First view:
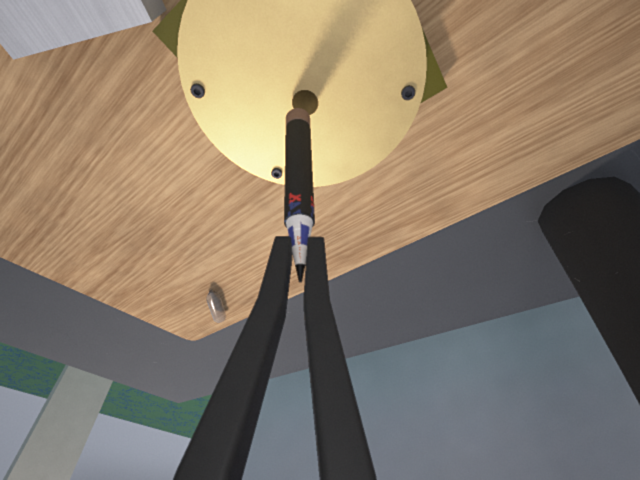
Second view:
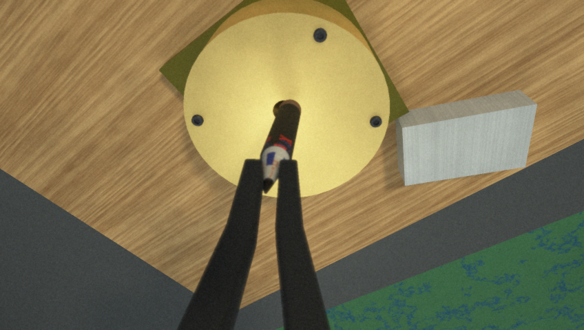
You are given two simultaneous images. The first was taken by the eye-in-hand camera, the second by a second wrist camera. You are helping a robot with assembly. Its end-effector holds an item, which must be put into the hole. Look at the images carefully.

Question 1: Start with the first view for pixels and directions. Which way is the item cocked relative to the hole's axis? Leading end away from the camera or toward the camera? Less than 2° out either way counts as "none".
toward
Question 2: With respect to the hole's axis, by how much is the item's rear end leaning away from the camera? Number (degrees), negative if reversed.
+9.0
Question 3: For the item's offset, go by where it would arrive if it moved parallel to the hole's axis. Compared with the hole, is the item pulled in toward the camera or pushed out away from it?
Pushed out
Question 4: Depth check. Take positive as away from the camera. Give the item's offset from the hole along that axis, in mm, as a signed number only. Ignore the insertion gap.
+4.8
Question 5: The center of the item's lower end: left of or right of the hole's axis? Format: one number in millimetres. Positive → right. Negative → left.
-2.7
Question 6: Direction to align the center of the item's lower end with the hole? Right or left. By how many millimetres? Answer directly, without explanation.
right, 2.7 mm
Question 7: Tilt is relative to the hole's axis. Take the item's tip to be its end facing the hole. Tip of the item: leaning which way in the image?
Left
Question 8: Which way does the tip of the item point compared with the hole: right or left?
Left
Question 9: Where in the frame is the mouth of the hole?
[305, 103]
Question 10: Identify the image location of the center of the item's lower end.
[297, 117]
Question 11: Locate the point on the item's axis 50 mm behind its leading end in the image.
[299, 192]
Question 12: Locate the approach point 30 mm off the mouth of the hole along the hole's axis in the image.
[301, 133]
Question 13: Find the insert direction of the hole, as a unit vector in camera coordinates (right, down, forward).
[0.03, -0.73, 0.68]
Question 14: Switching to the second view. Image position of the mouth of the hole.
[284, 111]
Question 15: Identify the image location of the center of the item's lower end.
[290, 109]
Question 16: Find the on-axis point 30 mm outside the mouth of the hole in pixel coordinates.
[282, 137]
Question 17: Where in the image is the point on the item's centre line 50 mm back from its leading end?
[280, 143]
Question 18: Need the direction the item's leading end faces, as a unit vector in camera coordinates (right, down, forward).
[0.08, -0.42, 0.90]
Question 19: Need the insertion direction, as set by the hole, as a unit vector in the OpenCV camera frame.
[0.01, -0.57, 0.82]
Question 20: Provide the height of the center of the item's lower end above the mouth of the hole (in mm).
7.0 mm
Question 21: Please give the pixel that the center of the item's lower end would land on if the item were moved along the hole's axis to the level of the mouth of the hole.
[290, 104]
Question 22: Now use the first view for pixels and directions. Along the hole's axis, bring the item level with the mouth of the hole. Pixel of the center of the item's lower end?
[298, 111]
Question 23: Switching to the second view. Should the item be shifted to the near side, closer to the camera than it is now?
No
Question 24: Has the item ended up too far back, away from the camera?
No
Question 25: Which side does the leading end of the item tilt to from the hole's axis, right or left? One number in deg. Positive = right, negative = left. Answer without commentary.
+4.5
